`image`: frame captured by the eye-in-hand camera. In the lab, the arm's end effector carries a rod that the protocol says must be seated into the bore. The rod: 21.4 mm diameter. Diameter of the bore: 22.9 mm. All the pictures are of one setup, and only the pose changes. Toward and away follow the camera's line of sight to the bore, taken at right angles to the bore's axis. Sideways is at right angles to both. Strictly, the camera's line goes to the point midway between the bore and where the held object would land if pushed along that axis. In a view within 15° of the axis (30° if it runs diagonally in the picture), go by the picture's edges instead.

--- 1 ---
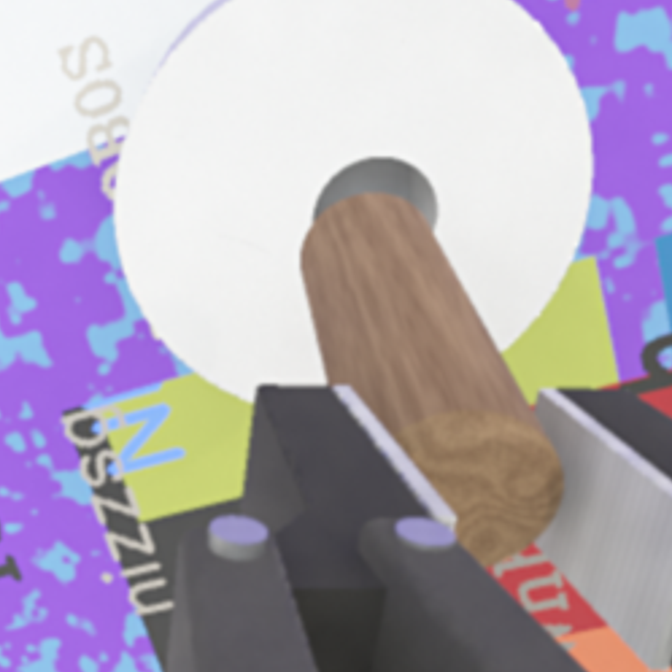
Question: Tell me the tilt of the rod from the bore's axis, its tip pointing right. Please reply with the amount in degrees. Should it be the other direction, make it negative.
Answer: -2

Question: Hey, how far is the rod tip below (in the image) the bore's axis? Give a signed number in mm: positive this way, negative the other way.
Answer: 0
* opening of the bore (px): [374, 217]
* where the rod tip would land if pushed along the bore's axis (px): [345, 213]

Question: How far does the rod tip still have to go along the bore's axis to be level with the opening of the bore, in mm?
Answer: Can't tell exactly when looking along the axis: probably 25 to 48 mm. A side view would settle it.

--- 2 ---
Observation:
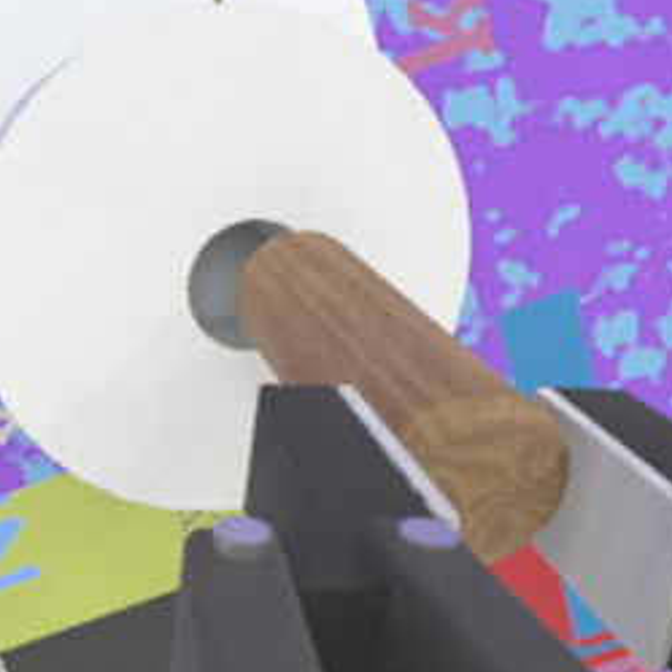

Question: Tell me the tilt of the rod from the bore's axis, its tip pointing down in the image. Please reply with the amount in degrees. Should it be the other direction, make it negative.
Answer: -7

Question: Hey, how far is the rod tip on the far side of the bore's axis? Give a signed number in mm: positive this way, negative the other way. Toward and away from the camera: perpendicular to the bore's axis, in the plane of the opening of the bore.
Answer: 6
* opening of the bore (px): [252, 286]
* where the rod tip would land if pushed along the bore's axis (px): [290, 286]
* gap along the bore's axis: 3 mm

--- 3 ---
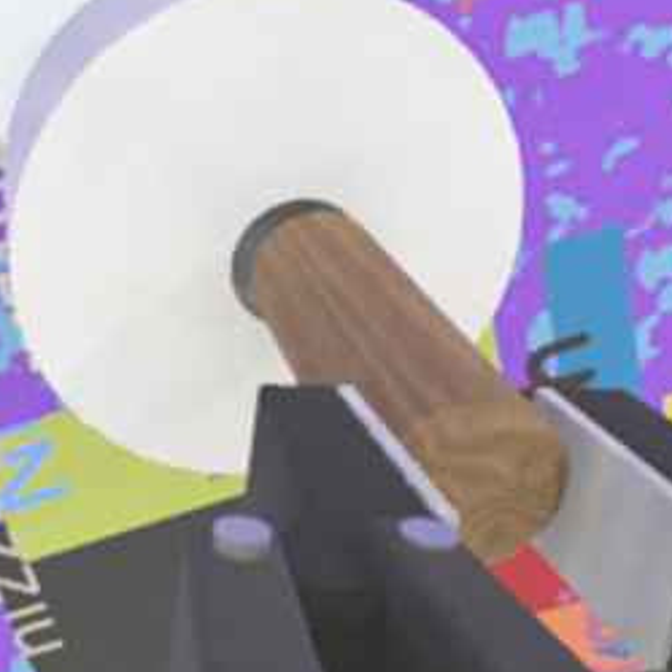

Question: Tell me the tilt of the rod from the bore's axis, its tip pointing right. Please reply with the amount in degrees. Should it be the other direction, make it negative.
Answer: 2

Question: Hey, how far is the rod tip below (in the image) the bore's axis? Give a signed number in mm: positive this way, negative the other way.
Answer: 0
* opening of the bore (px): [297, 264]
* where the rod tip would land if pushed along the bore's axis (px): [307, 265]
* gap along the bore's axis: 3 mm

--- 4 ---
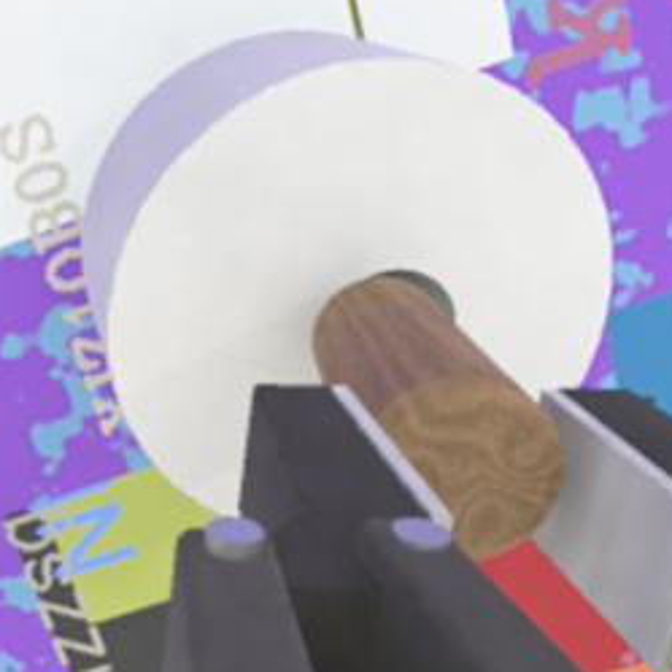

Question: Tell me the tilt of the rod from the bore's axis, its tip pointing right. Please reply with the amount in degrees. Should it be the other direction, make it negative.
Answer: 12

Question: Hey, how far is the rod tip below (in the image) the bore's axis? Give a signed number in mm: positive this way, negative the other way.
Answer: 0
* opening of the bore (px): [390, 332]
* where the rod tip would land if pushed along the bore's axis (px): [370, 331]
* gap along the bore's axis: 3 mm
